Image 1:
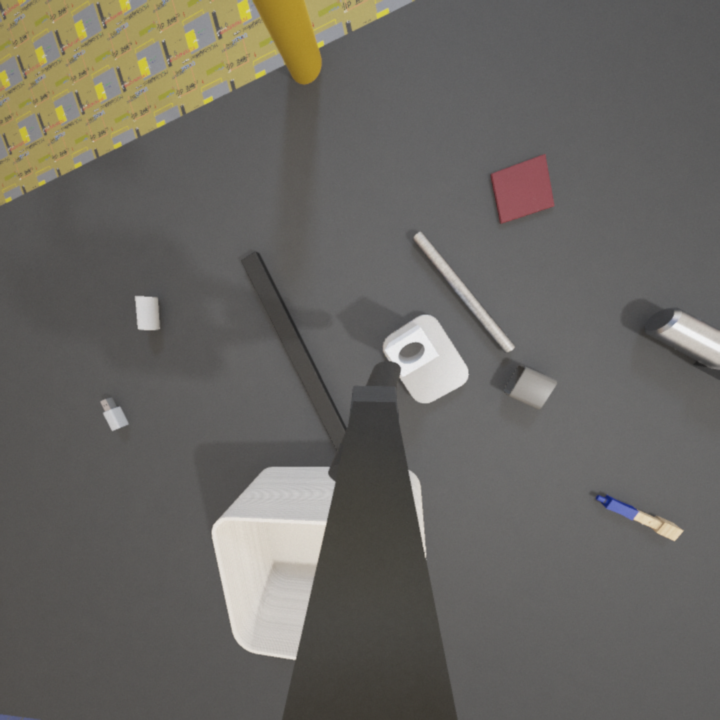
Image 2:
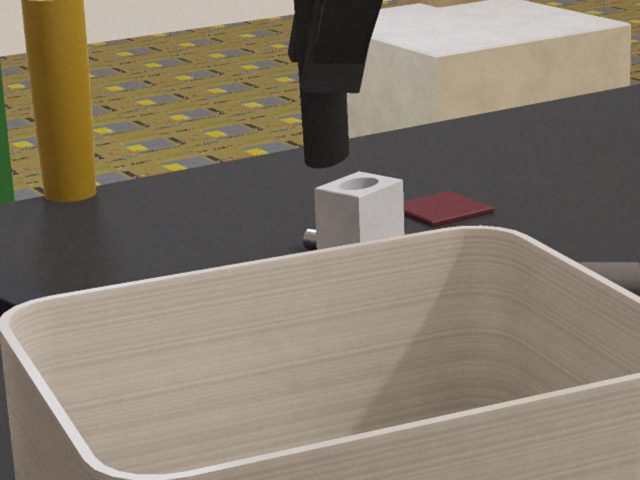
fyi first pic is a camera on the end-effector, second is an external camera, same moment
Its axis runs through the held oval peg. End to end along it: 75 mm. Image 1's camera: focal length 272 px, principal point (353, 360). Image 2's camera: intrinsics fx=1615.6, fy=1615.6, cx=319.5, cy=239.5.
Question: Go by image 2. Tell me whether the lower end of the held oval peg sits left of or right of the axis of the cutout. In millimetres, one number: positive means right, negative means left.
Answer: -11.1

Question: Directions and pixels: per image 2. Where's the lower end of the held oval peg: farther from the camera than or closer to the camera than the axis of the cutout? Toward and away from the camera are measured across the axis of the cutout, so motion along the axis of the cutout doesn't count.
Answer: Closer

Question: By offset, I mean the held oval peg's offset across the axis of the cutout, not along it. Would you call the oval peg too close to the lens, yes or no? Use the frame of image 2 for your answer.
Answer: Yes

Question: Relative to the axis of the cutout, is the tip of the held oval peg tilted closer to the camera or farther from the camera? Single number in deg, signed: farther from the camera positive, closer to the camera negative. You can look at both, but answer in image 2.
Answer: 21

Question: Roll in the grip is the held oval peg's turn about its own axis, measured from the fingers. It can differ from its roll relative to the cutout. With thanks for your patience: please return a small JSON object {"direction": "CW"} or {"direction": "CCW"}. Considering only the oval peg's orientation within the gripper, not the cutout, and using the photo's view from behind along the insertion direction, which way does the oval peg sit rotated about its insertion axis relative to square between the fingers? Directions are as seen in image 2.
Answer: {"direction": "CCW"}

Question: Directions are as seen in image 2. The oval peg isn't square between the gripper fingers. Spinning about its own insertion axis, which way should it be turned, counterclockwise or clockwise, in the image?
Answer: clockwise

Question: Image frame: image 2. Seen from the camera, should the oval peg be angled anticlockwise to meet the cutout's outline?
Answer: Yes

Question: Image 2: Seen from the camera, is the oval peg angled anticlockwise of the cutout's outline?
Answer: No

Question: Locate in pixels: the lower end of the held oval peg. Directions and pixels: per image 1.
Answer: (386, 370)

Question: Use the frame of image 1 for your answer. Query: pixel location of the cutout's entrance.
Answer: (411, 353)

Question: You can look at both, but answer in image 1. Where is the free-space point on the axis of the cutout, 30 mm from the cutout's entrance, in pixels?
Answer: (412, 361)

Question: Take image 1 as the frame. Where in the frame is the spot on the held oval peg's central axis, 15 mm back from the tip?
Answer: (381, 384)

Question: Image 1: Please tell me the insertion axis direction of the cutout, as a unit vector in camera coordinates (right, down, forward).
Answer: [0.19, -0.17, 0.97]

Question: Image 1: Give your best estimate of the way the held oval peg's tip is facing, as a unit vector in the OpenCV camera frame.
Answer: [0.28, -0.49, 0.83]

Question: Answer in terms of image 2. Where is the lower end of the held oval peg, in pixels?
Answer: (327, 156)

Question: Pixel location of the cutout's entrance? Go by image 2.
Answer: (358, 183)

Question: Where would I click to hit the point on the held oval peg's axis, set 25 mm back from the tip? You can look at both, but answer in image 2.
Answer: (323, 98)

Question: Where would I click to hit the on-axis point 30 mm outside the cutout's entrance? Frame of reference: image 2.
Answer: (356, 104)

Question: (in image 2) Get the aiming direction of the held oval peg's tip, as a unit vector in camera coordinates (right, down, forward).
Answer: [0.05, 0.78, 0.63]

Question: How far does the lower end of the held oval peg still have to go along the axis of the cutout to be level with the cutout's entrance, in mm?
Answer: 14.3 mm

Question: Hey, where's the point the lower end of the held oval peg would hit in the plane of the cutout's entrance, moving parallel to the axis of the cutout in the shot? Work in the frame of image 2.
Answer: (328, 194)

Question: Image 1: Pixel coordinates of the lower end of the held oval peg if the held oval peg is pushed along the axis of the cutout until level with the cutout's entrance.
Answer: (388, 365)
